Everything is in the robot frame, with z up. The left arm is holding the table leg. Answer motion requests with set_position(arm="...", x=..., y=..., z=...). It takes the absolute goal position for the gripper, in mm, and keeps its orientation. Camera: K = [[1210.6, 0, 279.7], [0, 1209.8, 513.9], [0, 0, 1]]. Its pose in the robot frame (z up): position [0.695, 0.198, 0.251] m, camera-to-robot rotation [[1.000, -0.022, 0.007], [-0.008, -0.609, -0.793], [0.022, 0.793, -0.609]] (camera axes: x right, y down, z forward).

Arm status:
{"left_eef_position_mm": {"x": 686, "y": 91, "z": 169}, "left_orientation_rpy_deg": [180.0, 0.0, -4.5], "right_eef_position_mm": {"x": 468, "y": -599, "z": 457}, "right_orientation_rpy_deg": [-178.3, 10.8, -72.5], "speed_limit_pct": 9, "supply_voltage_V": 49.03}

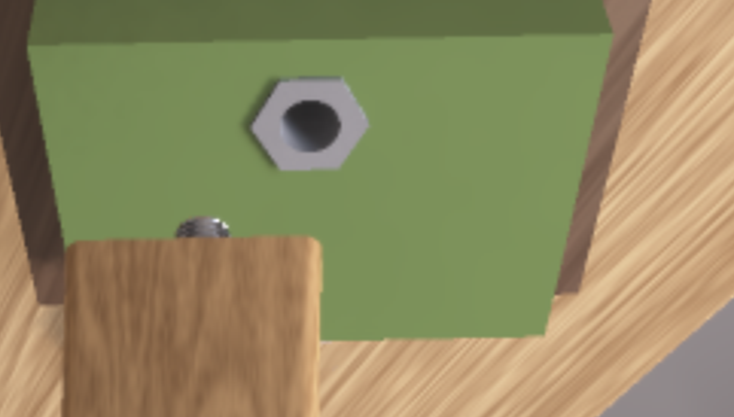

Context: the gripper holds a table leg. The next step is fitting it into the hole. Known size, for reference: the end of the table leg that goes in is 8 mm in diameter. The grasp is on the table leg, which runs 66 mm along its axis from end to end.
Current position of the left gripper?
{"x": 686, "y": 91, "z": 169}
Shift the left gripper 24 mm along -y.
set_position(arm="left", x=686, y=67, z=169)
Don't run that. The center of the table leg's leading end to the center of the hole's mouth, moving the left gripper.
set_position(arm="left", x=702, y=90, z=143)
